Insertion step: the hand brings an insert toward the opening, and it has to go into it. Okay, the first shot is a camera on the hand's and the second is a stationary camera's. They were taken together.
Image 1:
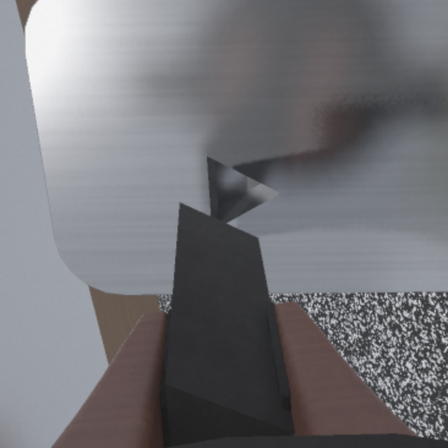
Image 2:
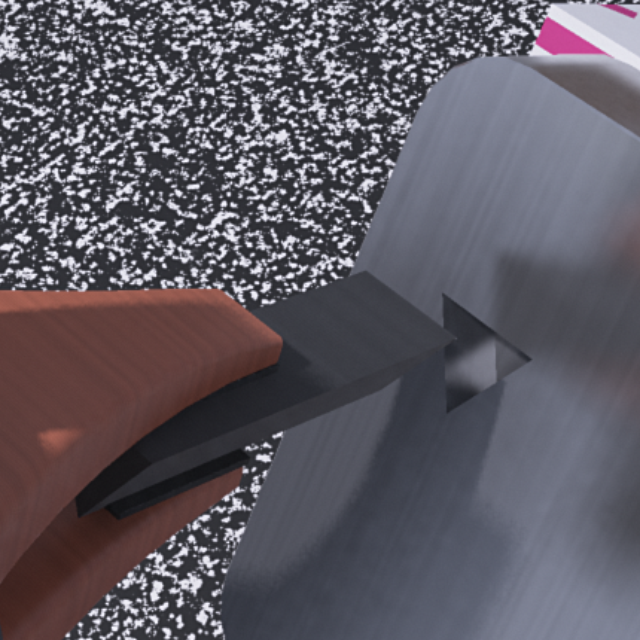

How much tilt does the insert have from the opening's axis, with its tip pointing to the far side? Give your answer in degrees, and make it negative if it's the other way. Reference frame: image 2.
-4

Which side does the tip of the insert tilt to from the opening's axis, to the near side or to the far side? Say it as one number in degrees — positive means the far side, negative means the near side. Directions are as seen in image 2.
-4

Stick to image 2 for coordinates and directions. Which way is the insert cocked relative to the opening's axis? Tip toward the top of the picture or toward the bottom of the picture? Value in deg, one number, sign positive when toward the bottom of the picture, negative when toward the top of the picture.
-7

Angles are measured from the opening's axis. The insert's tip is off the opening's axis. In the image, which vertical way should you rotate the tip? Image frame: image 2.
Down

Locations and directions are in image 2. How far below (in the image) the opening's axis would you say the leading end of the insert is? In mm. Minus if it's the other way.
-4

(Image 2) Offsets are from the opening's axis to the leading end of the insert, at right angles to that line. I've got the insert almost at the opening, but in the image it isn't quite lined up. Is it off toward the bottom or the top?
top
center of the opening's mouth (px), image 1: (233, 194)
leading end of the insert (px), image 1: (208, 241)
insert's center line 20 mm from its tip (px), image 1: (209, 306)
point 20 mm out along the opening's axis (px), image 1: (220, 248)
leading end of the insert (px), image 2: (400, 333)
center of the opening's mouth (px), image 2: (473, 355)
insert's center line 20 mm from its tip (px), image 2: (277, 381)
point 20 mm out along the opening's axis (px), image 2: (363, 380)
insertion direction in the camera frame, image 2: [0.64, -0.11, 0.76]
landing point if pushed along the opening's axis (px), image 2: (465, 319)
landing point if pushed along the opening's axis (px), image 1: (216, 209)
